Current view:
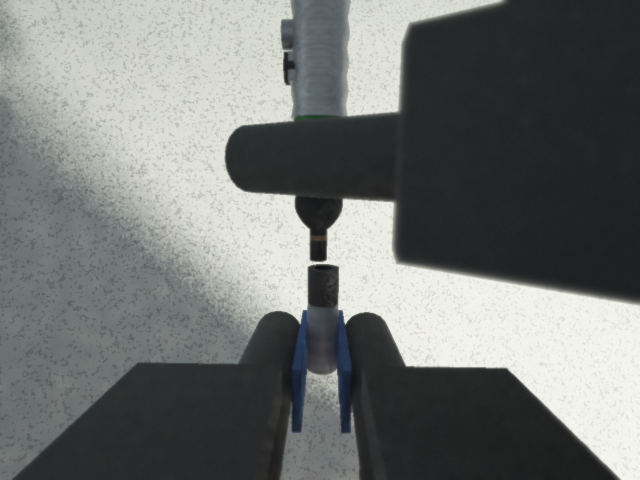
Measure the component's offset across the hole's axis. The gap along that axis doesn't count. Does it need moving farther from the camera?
Yes.

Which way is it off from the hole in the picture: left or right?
Left
